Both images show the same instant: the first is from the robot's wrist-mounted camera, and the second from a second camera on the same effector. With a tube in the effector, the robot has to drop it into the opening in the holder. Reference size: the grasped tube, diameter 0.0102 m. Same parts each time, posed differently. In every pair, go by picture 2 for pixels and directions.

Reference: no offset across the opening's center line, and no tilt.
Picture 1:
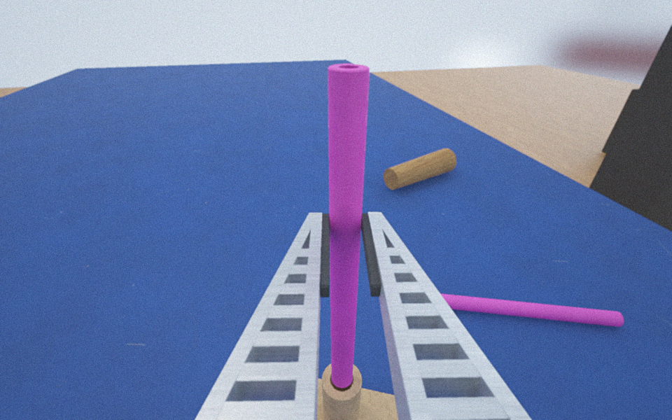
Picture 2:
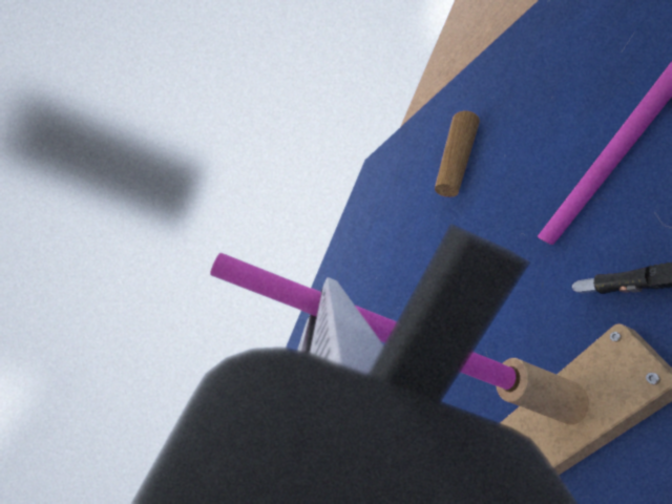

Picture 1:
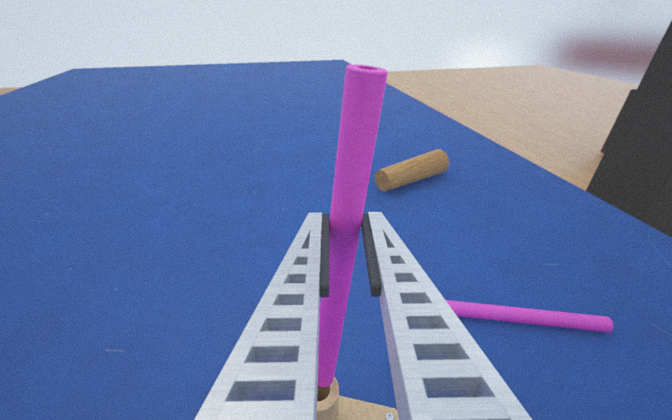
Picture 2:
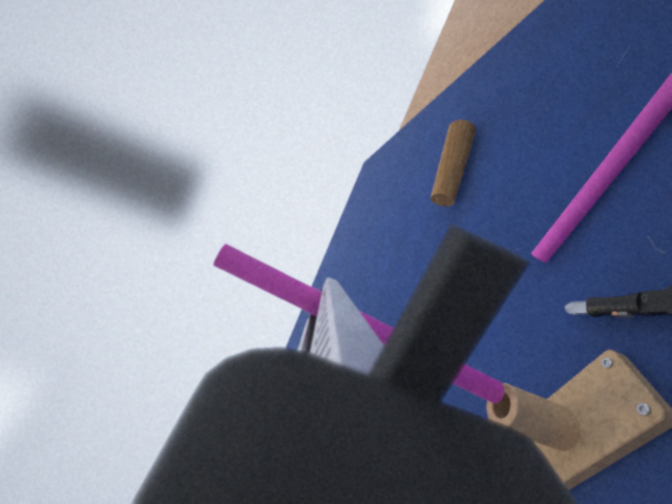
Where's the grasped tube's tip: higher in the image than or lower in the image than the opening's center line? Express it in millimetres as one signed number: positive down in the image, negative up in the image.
-5

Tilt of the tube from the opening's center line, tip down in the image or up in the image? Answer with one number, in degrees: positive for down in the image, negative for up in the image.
5
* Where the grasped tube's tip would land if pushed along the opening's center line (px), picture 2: (498, 393)
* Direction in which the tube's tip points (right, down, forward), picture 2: [0.87, 0.46, 0.16]
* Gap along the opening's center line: 2 mm

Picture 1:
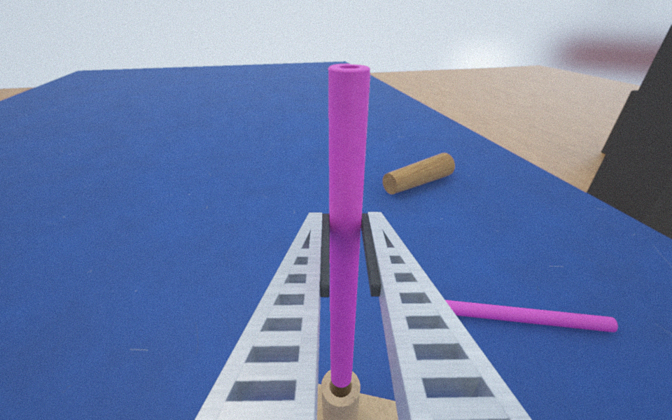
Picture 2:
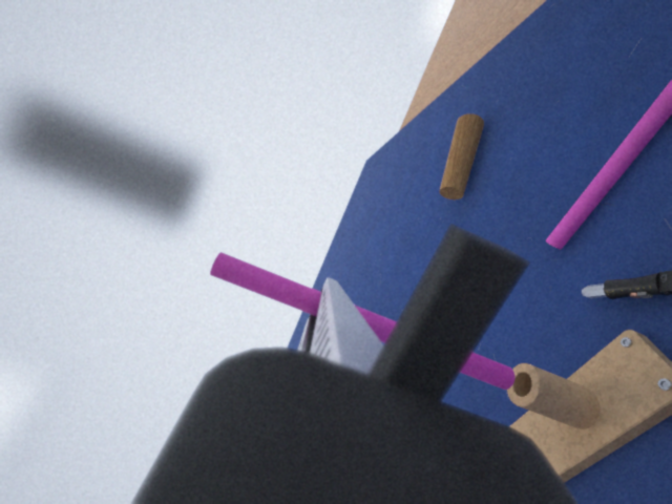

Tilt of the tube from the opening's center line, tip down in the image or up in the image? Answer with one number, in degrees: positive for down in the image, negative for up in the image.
0
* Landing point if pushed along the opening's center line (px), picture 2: (522, 384)
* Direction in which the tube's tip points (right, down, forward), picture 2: [0.91, 0.38, 0.13]
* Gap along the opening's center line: 8 mm

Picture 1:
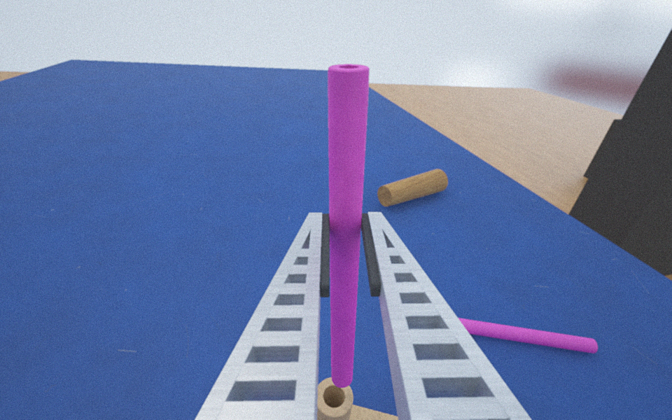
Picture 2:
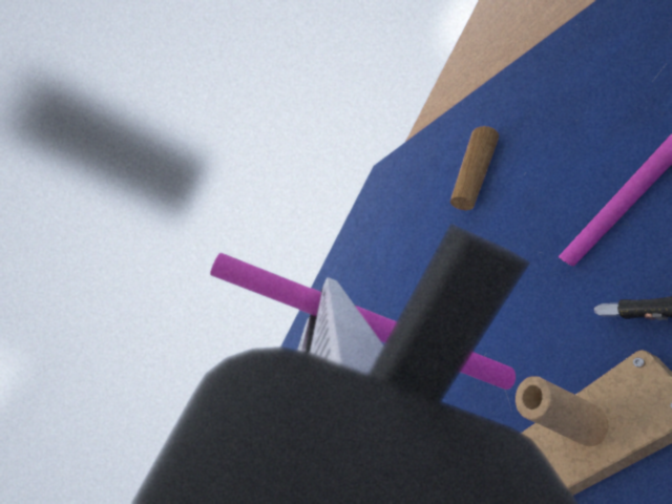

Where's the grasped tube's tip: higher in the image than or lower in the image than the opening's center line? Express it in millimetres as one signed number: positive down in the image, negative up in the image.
-3

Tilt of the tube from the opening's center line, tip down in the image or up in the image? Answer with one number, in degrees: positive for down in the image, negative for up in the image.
-4
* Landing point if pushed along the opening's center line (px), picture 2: (534, 391)
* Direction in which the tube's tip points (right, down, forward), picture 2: [0.92, 0.38, 0.13]
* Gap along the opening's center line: 15 mm
